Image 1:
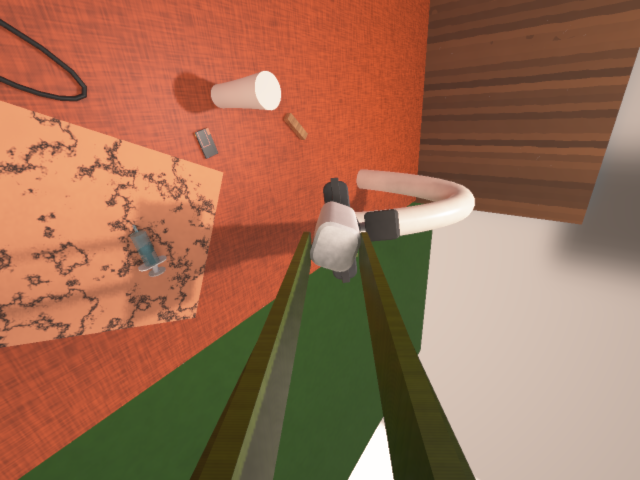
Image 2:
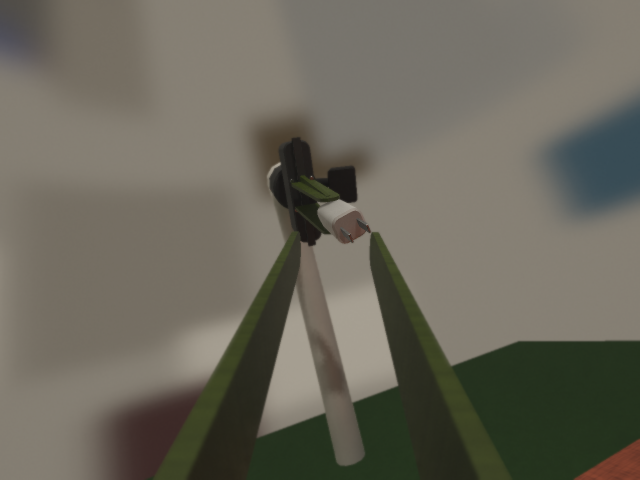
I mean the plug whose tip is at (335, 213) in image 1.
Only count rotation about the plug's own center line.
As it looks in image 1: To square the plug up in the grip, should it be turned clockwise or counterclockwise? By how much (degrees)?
19° counterclockwise
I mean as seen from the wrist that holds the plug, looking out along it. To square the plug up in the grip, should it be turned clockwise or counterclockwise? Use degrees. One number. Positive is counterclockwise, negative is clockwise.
19
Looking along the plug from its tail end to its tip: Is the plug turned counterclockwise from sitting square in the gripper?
no
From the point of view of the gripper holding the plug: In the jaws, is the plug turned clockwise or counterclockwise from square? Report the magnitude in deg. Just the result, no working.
19° clockwise
